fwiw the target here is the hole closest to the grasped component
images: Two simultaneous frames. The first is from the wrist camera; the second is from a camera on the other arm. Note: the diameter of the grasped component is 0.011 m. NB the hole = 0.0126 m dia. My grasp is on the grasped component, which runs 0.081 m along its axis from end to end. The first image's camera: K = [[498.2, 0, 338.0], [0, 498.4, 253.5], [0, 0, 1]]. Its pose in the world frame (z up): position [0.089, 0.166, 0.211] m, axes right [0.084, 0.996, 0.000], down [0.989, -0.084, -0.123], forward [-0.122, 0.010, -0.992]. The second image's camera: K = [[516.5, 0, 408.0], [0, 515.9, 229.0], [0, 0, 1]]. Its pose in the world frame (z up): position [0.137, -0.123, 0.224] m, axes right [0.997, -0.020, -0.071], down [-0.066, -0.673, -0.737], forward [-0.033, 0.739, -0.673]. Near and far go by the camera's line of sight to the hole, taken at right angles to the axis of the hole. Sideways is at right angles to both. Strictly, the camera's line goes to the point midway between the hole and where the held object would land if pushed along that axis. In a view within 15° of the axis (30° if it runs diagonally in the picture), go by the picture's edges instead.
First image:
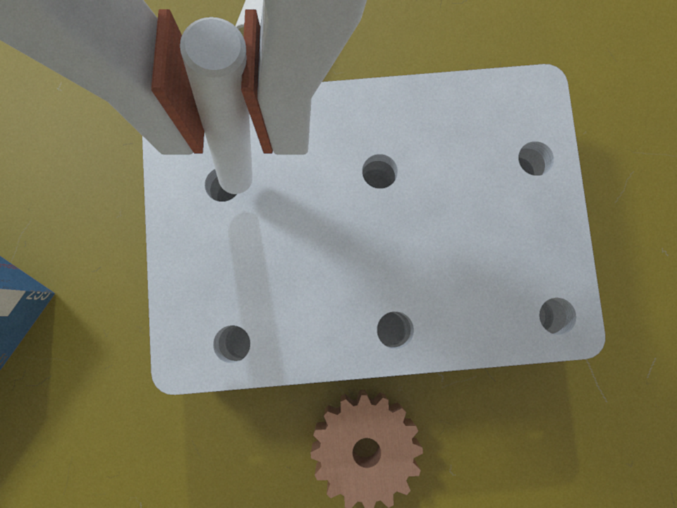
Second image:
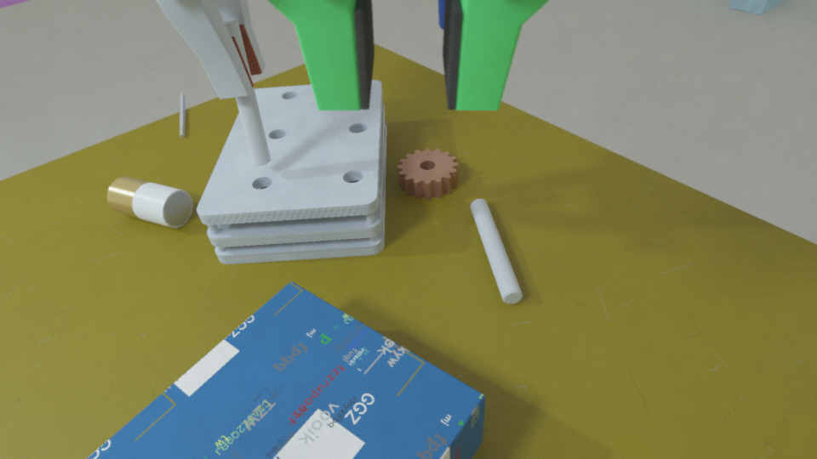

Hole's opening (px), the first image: [222, 184]
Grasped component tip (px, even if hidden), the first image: [235, 178]
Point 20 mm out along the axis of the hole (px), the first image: [207, 167]
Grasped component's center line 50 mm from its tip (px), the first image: [225, 117]
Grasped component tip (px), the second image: [262, 162]
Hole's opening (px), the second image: [262, 182]
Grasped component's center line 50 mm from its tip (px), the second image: [241, 79]
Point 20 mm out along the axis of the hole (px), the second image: [253, 155]
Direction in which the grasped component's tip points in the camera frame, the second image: [0.07, 0.83, 0.55]
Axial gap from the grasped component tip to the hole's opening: 11 mm
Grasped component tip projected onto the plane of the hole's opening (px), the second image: [266, 176]
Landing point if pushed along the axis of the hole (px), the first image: [241, 186]
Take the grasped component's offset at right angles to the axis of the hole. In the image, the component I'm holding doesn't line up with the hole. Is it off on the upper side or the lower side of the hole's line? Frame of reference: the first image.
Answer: lower
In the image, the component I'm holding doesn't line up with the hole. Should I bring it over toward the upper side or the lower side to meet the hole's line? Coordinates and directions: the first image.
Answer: upper
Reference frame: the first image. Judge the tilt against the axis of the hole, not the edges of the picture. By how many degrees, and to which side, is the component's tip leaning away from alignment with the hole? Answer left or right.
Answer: 8.9 degrees, left
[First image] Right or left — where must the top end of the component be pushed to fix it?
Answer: It must be pushed to the left.
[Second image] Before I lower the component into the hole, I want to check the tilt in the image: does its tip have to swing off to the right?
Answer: Yes
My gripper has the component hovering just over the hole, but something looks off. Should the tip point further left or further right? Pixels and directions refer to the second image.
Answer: Further right.
